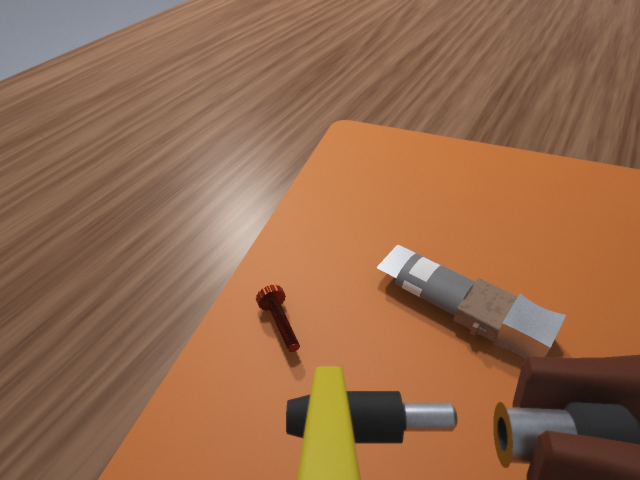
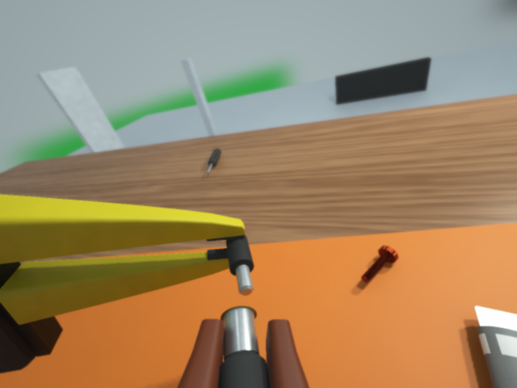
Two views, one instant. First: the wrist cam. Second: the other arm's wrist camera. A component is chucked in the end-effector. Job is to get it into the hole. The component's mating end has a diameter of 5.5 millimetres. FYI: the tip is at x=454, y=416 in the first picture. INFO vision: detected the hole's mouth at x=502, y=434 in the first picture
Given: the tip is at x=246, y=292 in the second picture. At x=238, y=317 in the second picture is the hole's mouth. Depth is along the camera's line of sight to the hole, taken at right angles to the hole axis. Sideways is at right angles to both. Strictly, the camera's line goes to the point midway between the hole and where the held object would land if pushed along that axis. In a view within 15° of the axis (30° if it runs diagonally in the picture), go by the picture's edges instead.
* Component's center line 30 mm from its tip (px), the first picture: x=305, y=416
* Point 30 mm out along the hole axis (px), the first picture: x=347, y=425
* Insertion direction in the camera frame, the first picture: [1.00, 0.03, -0.06]
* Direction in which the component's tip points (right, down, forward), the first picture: [1.00, 0.00, 0.00]
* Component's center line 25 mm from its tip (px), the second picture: x=237, y=243
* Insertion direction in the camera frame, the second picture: [0.15, 0.51, -0.84]
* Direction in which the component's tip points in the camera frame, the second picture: [0.21, 0.51, -0.83]
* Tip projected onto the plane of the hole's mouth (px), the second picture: x=249, y=315
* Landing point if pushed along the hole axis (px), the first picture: x=498, y=419

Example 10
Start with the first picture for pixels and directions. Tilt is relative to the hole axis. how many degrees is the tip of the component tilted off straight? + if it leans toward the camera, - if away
-2°

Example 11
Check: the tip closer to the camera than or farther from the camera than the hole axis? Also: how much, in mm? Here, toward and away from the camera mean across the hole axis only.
Farther, 2.1 mm

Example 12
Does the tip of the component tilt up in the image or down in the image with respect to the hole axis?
Up
